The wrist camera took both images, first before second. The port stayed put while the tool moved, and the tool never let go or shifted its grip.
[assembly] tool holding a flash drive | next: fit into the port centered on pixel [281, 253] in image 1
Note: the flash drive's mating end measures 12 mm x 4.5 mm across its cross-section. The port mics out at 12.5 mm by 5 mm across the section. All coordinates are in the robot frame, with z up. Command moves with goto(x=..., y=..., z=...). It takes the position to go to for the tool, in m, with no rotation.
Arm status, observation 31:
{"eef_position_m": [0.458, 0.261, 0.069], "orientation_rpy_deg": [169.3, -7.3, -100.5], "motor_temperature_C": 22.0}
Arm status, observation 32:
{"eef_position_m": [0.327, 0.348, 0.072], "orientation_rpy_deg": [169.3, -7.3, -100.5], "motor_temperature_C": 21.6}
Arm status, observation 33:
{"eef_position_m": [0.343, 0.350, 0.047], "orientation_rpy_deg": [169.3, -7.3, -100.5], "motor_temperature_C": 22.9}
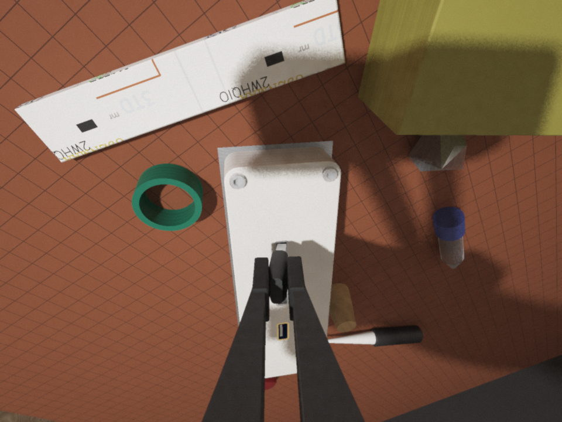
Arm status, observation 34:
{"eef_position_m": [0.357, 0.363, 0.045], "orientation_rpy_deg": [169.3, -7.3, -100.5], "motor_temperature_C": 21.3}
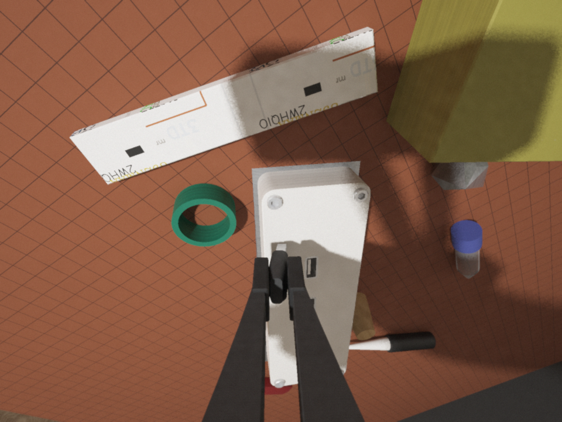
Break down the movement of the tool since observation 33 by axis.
[0.014, 0.013, -0.002]
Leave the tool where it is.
goto(x=0.357, y=0.363, z=0.045)
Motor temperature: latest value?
21.3 C
